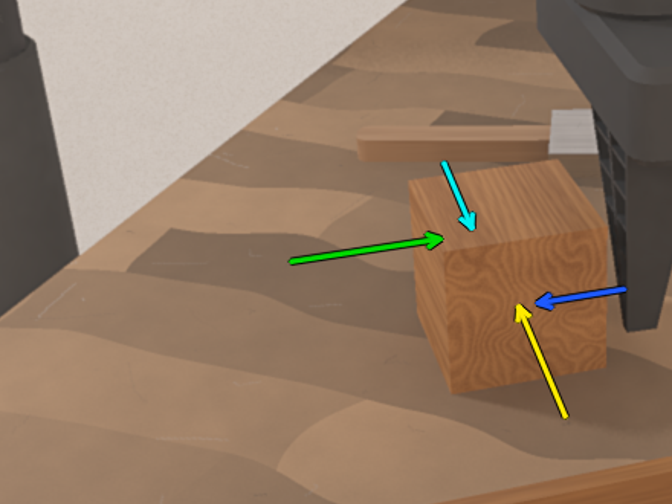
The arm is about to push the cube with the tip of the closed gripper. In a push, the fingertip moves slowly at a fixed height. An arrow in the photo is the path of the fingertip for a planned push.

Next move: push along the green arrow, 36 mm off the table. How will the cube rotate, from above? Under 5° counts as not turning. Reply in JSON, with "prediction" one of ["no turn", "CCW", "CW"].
{"prediction": "CW"}

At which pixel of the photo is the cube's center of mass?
(506, 273)

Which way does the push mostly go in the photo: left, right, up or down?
right

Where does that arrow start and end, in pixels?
From (291, 261) to (440, 238)
